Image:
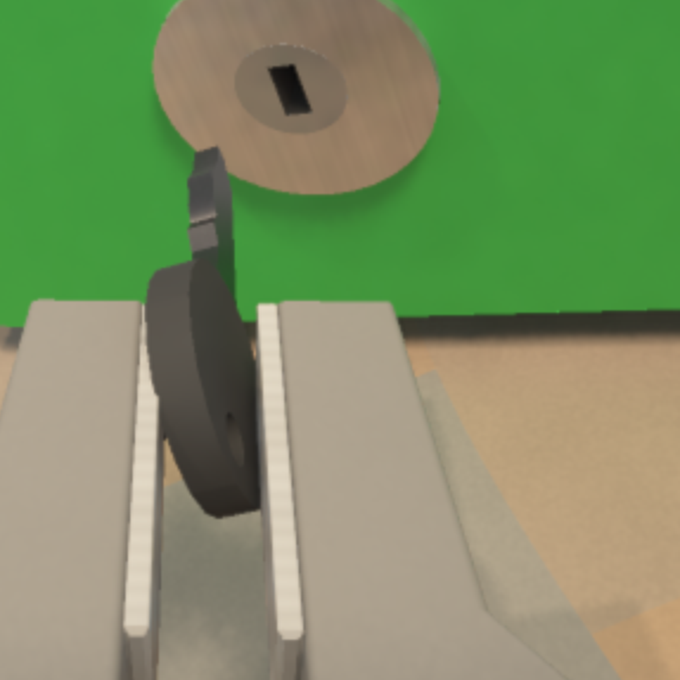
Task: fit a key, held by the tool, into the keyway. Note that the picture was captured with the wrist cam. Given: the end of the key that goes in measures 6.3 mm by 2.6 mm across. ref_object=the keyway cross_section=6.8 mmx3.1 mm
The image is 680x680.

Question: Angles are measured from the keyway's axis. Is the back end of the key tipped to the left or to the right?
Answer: right

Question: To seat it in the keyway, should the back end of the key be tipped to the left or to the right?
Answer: left

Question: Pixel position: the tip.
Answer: (209, 155)

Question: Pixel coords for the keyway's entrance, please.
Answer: (290, 90)

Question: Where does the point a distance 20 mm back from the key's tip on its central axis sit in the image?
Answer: (210, 291)

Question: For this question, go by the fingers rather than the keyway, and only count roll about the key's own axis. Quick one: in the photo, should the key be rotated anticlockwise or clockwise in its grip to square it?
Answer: It should be rotated clockwise in its grip.

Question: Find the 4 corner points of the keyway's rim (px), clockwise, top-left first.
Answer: (266, 67), (294, 63), (313, 112), (286, 115)

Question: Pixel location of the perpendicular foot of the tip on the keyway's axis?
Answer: (272, 151)

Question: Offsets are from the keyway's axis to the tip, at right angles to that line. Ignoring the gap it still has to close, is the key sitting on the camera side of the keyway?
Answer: No

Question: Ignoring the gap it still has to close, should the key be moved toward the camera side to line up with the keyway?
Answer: Yes

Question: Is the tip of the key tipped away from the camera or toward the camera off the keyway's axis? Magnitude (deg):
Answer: 9° away

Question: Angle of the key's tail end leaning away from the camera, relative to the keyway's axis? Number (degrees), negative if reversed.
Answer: -9

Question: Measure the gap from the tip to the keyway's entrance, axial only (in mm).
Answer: 9.9
